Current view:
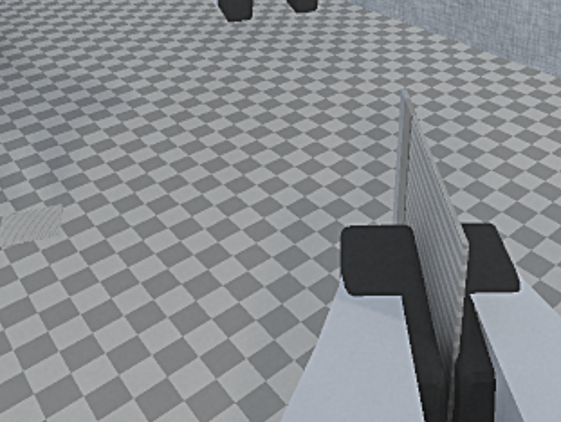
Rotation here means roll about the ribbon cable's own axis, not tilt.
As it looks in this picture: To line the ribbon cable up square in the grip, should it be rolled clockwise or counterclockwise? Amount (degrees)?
counterclockwise, 4°
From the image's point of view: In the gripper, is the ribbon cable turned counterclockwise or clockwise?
clockwise
